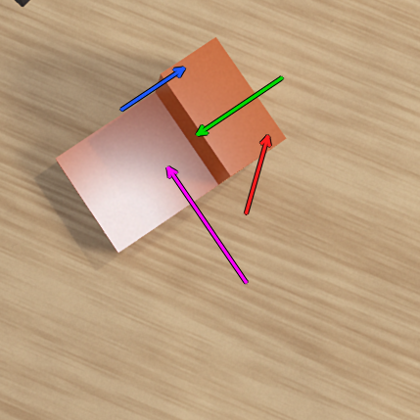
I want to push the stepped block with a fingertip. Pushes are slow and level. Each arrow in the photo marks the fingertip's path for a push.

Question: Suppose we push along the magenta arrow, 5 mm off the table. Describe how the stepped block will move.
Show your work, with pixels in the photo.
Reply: The push goes from [245, 282] to [168, 168].
In the photo, it goes mostly up.
The center of mass is at [188, 136]. Projected to the push's height, it's at [184, 141].
The push's line passes left of the center of mass.
Pushing up, left of the center of mass, turns it clockwise.
Answer: It slides, and turns clockwise by about 15° (seen from above).
